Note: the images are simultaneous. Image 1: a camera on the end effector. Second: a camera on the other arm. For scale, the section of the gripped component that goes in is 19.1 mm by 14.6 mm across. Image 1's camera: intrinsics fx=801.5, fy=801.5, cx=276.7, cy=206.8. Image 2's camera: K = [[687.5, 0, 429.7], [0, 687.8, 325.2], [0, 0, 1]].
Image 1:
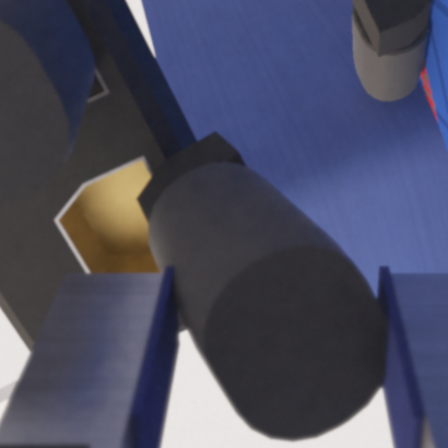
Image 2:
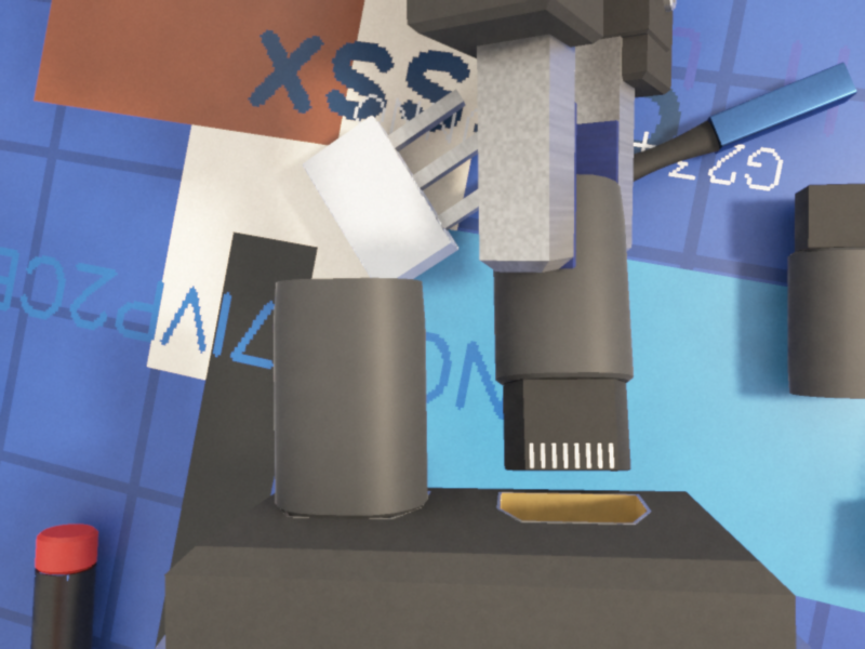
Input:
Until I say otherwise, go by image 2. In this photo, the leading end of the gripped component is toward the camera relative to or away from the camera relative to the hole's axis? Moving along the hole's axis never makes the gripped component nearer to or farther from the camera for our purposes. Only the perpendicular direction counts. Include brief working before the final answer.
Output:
Image 2: tip at [566, 470], hole at [572, 507]
Image 1: tip at [201, 210], hole at [126, 236]
Let g be the gap along the axis, d the offset away from image 2's camera, and s the offset to the right in image 2
s ≈ -0.7 mm
In image 2 it looks 5.5 mm out along the axis: 0.97 g + 0.24 d = 5.5
In image 1 it looks 10.5 mm across the axis (right is positive): 0.89 d + 0.46 s = 10.5
Solving: g = 2.7 mm, d = 12.2 mm
So: Away

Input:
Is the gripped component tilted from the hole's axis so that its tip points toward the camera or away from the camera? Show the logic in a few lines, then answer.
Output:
If it were straight, the gripped component would be seen about 79° from end-on
It's seen about 89° from end-on
Its rear end leans 89 - 79 = 10° away from the camera, so its tip points toward the camera
So: Toward

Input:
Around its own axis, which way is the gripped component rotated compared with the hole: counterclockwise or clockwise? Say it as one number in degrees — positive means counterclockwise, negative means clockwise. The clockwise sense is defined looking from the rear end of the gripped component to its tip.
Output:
2

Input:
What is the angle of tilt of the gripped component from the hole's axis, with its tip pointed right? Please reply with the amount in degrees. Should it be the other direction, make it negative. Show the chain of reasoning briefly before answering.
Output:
Tip at [566, 470]
30 mm back along its center line: [559, 283]
If it were straight, that would be at [563, 277]
The difference has a component of 4.4 px left
At about 6.37 px/mm, that's 4.4 / 6.37 = 0.7 mm
Its rear end leans asin(0.7 / 30) = 1° that way, so its tip points right
So: 1
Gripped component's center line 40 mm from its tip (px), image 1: [285, 324]
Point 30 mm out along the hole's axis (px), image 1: [117, 342]
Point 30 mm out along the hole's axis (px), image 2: [568, 289]
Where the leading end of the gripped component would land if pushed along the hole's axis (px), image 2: [566, 487]
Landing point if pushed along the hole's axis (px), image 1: [200, 204]

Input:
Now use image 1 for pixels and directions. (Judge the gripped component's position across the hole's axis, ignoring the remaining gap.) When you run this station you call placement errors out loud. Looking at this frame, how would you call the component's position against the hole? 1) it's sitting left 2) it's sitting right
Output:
2
